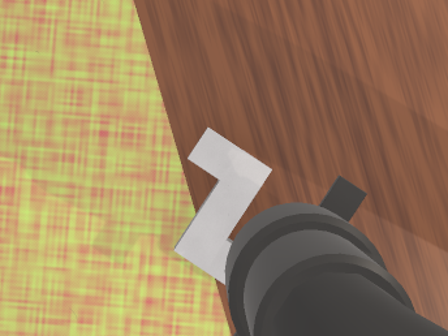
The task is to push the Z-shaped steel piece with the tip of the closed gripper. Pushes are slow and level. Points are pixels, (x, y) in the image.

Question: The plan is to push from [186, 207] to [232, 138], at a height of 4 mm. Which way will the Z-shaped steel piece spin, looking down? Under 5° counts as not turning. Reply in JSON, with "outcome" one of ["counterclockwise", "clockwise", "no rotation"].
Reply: {"outcome": "clockwise"}
